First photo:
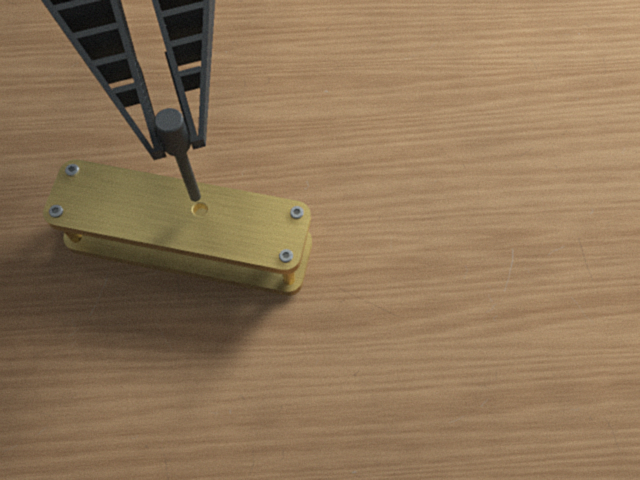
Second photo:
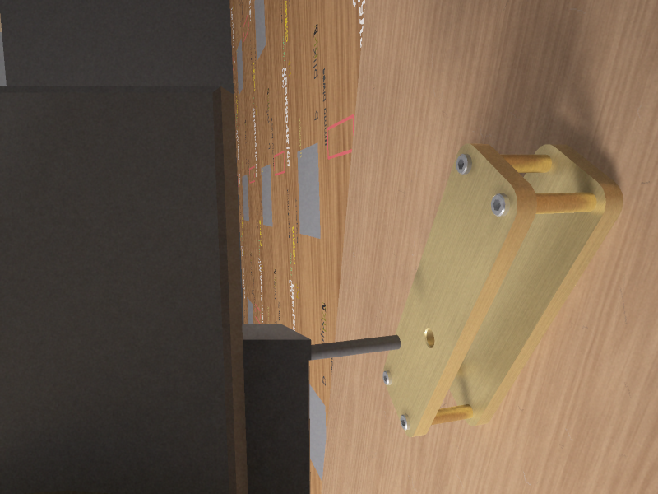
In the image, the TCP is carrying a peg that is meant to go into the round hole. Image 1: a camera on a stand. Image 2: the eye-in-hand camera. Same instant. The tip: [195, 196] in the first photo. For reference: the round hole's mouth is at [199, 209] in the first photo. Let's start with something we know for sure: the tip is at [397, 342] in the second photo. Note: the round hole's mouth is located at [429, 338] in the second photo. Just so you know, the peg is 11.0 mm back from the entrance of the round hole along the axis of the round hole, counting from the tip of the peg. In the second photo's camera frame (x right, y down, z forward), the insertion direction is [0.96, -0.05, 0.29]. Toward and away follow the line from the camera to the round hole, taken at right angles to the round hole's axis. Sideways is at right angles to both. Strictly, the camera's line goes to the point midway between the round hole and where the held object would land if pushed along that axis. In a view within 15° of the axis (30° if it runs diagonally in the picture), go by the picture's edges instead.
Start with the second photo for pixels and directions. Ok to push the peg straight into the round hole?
Yes. It's lined up and straight, so guide it straight in.
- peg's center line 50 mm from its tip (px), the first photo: [170, 126]
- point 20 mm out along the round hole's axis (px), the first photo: [191, 185]
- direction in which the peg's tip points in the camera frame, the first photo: [0.00, 0.40, 0.91]
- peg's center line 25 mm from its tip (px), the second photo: [319, 351]
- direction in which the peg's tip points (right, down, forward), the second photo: [0.96, -0.06, 0.28]
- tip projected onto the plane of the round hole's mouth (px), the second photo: [429, 338]
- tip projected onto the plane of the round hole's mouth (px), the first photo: [199, 209]
